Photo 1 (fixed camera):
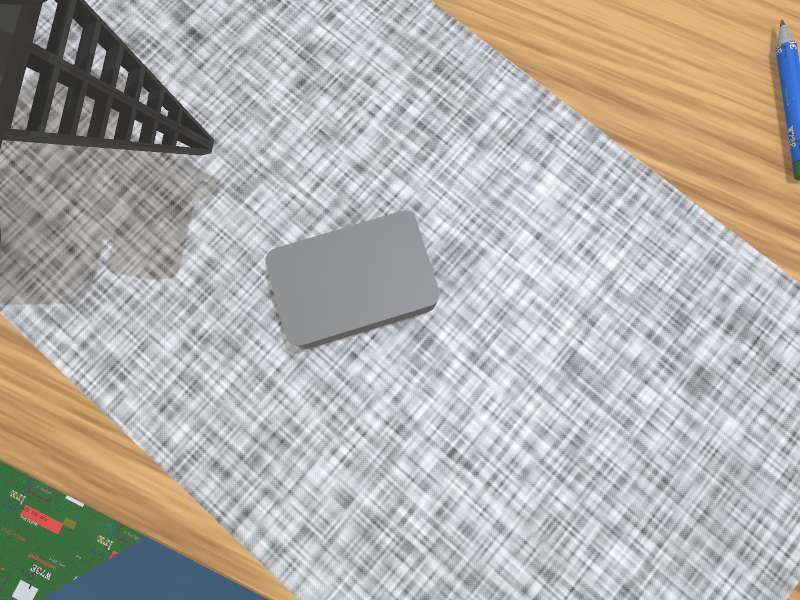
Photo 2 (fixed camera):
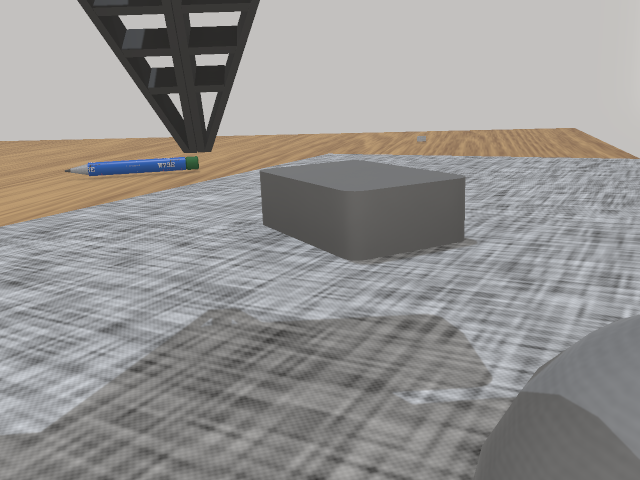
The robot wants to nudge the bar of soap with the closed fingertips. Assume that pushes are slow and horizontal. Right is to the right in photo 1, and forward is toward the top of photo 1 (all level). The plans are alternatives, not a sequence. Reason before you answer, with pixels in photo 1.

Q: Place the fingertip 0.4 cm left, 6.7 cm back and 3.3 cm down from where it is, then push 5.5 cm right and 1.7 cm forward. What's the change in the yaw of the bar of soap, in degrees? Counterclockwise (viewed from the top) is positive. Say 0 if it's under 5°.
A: Center of mass: [354, 281]
Path: [214, 288] to [315, 258]
Looking along the push, its line passes 1.9 cm left of the center of mass.
Pushing on the left turns it clockwise.
Answer: -16

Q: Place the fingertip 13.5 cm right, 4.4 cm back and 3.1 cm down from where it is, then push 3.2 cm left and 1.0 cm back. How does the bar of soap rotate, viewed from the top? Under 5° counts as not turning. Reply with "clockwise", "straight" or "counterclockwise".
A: Center of mass: [354, 281]
Path: [467, 247] to [409, 265]
Looking along the push, its line passes 0.1 cm left of the center of mass.
That leaves almost no lever to turn it.
Answer: straight
